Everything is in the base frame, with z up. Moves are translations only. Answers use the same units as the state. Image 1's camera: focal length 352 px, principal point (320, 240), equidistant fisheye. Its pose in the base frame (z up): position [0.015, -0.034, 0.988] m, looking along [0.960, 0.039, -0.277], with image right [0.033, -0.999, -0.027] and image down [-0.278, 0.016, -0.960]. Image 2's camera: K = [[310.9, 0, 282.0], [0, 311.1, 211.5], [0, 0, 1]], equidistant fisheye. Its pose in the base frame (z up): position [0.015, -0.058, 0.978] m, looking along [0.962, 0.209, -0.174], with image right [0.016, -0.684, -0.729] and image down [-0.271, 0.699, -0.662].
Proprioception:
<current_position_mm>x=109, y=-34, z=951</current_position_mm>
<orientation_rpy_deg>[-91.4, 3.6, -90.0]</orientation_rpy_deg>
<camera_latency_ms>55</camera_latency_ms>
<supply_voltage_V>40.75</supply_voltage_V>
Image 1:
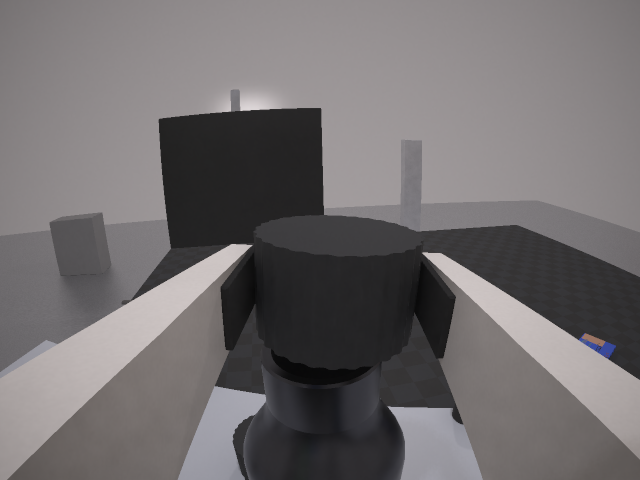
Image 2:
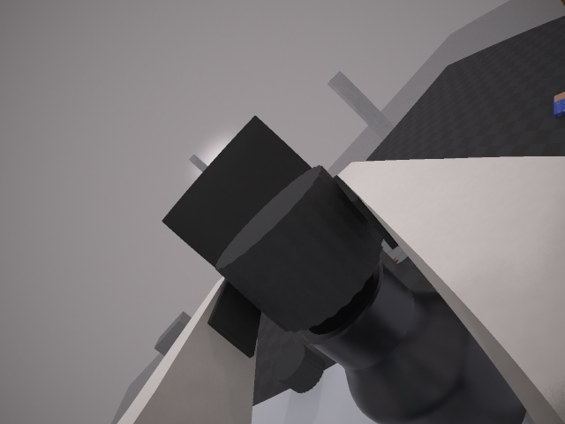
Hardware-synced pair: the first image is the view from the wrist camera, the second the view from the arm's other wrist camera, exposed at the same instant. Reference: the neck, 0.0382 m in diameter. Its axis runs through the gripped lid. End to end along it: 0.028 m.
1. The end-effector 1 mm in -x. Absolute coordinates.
x=108, y=-34, z=951
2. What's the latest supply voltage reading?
40.75 V
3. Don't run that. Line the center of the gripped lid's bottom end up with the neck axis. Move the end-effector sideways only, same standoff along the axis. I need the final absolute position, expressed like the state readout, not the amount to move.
x=114, y=-30, z=951
